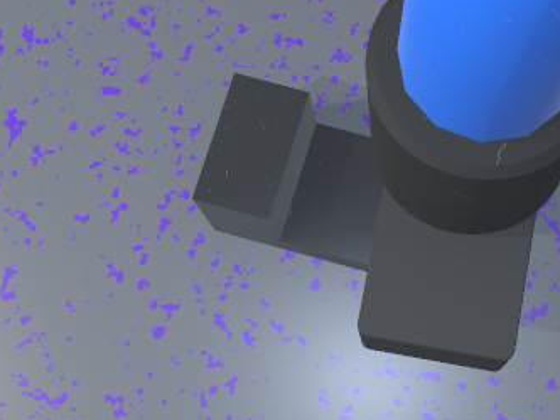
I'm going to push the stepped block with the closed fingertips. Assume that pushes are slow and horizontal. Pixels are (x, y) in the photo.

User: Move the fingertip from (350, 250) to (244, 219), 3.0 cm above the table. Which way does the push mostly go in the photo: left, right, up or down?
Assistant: left

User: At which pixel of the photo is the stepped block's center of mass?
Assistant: (287, 175)

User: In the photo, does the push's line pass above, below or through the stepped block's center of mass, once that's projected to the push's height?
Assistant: Below it

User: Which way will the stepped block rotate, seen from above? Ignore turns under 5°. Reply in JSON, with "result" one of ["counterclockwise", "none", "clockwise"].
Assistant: {"result": "clockwise"}
